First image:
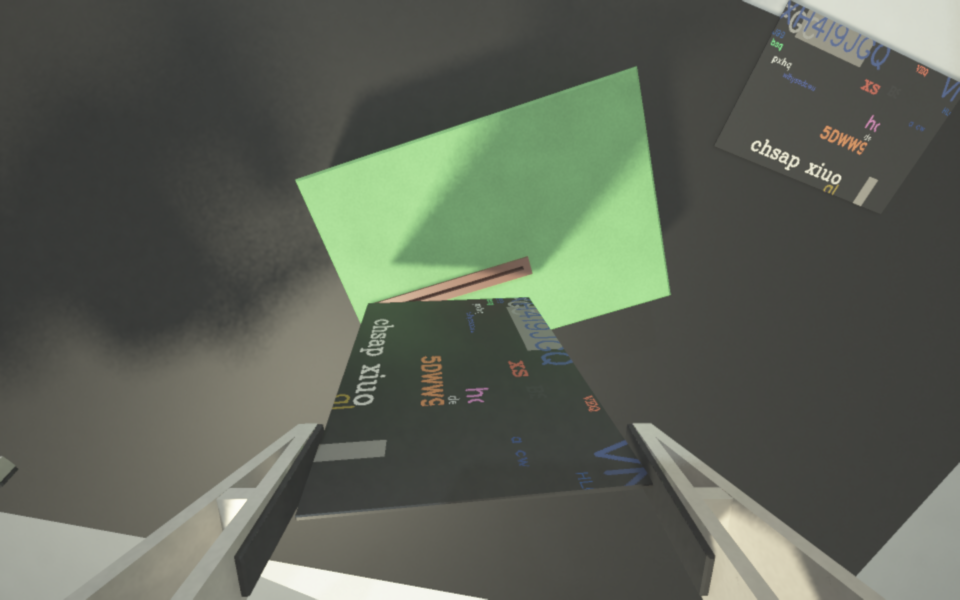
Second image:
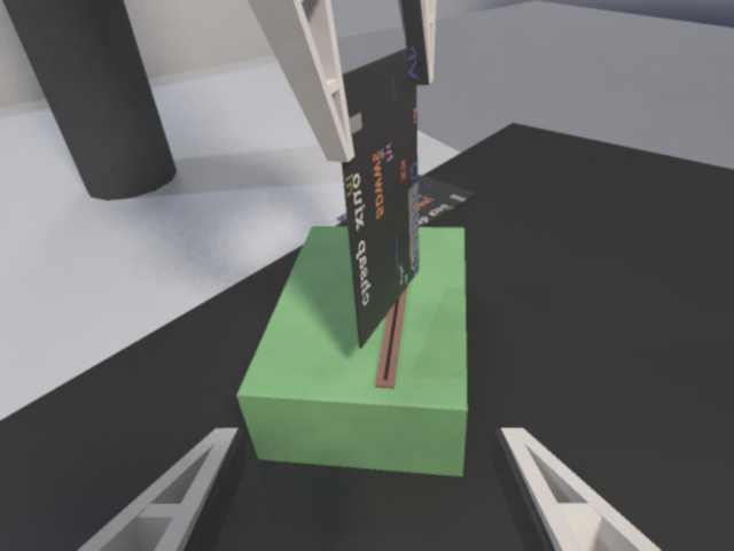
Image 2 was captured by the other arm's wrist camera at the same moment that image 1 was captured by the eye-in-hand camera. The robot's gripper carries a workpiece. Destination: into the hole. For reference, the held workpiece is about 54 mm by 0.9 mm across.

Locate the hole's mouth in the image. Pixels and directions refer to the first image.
(450, 289)

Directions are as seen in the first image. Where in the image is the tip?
(450, 300)

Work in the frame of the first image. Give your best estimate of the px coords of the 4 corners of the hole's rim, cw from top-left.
(380, 308), (520, 266), (521, 270), (381, 312)

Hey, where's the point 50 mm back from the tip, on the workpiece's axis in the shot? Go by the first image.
(462, 377)

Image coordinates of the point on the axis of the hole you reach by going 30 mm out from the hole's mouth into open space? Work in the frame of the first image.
(447, 326)

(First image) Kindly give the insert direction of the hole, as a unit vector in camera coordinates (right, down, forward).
[-0.04, -0.37, 0.93]

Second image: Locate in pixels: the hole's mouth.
(393, 326)

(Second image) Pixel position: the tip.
(392, 305)

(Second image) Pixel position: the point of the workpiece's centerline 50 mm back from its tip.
(386, 178)

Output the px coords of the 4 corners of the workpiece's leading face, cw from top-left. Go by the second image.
(416, 272), (418, 272), (363, 347), (360, 346)

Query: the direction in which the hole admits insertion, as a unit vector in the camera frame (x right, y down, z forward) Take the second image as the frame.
[0.07, 0.80, 0.60]

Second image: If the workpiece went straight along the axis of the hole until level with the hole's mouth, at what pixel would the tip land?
(393, 326)

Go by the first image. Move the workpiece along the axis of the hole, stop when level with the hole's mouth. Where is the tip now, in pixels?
(450, 289)

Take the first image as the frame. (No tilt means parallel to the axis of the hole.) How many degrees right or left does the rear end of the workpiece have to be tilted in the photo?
4° left.

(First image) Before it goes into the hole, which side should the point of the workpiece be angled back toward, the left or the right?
It should be angled back toward the right.

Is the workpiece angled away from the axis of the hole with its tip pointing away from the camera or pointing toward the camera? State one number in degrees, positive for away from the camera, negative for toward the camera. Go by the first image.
2

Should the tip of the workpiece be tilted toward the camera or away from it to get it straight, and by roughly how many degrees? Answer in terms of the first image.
Toward the camera, 2°

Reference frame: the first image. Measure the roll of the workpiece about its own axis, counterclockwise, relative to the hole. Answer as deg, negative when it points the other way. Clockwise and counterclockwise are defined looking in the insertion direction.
-17

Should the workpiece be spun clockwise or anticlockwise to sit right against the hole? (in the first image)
anticlockwise

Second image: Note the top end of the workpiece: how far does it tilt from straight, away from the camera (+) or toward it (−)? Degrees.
5°

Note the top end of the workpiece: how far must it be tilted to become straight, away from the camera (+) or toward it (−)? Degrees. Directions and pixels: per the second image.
-5°
